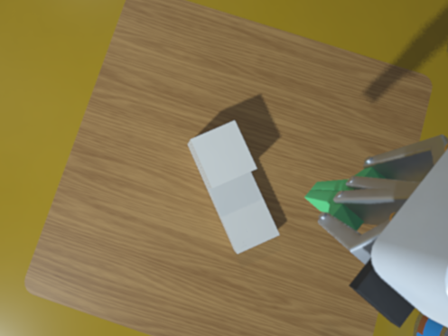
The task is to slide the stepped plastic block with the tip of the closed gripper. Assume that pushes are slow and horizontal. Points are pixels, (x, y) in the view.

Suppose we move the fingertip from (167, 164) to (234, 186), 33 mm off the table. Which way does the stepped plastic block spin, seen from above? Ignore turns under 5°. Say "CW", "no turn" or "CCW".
CCW
